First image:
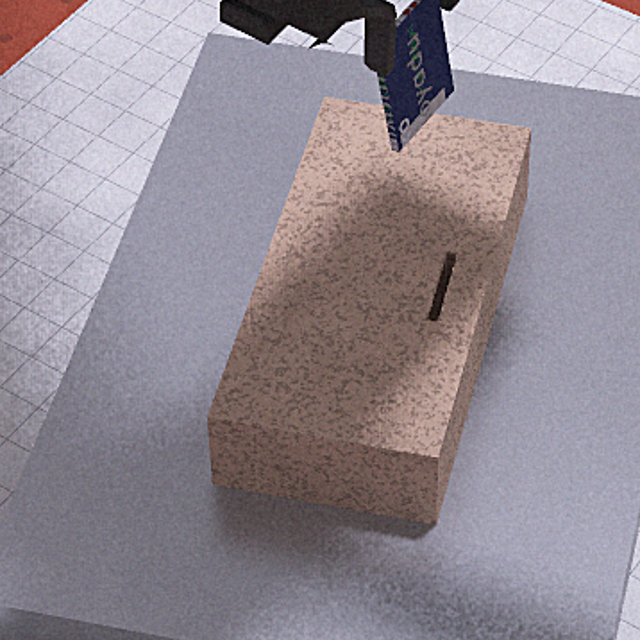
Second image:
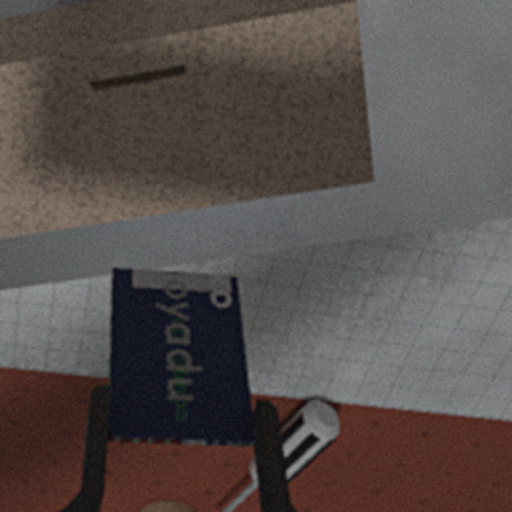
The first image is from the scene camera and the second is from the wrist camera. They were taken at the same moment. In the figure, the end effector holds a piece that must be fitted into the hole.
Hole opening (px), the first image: (442, 285)
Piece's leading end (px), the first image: (423, 120)
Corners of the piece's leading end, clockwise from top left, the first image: (447, 88), (454, 90), (399, 153), (391, 150)
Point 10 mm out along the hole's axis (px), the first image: (443, 258)
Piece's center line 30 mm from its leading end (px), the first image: (405, 21)
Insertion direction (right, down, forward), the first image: [0.02, 0.66, 0.75]
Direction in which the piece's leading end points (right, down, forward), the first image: [0.16, 0.67, 0.73]
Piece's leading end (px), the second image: (174, 274)
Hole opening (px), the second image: (137, 78)
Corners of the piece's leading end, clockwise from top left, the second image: (112, 266), (237, 274), (234, 281), (111, 273)
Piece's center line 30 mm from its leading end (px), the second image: (181, 429)
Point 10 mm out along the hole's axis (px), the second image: (135, 101)
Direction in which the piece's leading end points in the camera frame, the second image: [-0.03, -0.66, 0.75]
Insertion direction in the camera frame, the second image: [0.01, -0.55, 0.83]
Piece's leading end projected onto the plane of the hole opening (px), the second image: (176, 84)
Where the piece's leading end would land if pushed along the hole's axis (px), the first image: (420, 309)

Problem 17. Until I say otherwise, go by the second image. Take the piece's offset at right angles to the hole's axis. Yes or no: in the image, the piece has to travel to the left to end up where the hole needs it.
Yes

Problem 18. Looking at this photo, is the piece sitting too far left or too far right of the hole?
It's sitting too far right.

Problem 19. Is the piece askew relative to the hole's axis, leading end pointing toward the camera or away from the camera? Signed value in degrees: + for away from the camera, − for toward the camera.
-8

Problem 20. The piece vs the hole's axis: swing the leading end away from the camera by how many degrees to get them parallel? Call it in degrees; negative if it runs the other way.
8

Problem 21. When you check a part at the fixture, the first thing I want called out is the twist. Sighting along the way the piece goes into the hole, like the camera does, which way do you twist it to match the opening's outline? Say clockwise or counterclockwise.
counterclockwise

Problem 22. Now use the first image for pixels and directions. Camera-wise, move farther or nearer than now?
Farther

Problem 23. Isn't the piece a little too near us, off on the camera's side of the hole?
Yes
